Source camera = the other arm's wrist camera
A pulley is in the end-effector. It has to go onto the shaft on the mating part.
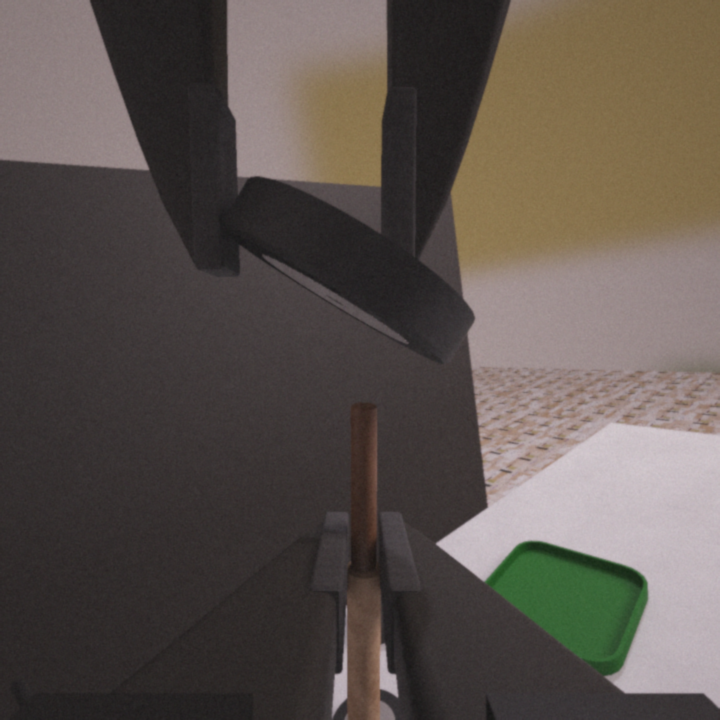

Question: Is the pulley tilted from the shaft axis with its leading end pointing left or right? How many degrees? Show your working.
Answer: Leading end at [336, 301]
10 mm back along its center line: [364, 254]
If it were straight, that would be at [336, 245]
The difference has a component of 28.1 px right
At about 5.47 px/mm, that's 28.1 / 5.47 = 5.1 mm
Its back end leans asin(5.1 / 10) = 31° that way, so its leading end points left
Final answer: left, 31°
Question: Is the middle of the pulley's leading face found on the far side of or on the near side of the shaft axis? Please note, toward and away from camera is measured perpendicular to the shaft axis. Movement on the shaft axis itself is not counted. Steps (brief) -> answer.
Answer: Leading end at [336, 301], shaft at [363, 405]
Gap along the axis ≈ 18.9 mm
Pushed straight on, it lands at [337, 401]
Its miss has a component of 3.9 px to the far side
Scale that way ≈ 1.29 px/mm
Offset = 3.9 / 1.29 = 3.0 mm
Final answer: far side
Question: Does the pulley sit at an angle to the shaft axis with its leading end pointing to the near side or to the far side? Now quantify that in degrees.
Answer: near side, 5°
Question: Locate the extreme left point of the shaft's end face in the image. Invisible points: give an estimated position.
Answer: [350, 405]
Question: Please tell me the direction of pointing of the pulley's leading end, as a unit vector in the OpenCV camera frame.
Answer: [-0.51, 0.86, 0.03]
